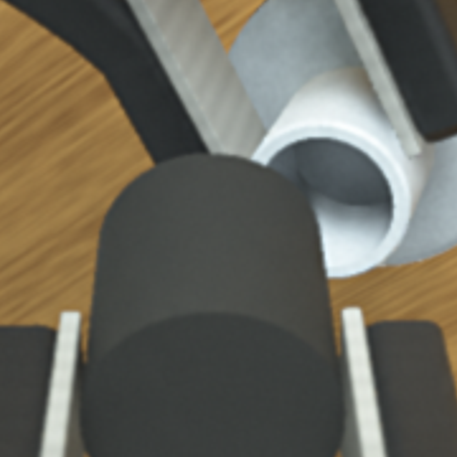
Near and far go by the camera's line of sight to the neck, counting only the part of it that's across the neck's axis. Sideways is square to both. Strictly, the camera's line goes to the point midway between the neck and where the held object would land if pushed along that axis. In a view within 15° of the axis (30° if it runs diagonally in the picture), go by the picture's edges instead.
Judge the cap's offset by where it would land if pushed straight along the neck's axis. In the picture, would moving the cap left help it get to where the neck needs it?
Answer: No
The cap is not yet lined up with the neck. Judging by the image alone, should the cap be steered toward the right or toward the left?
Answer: Toward the right
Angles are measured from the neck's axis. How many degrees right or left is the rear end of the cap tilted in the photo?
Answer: 17° right.
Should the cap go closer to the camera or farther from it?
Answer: Closer
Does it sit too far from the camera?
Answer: Yes.
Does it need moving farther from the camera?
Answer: No.
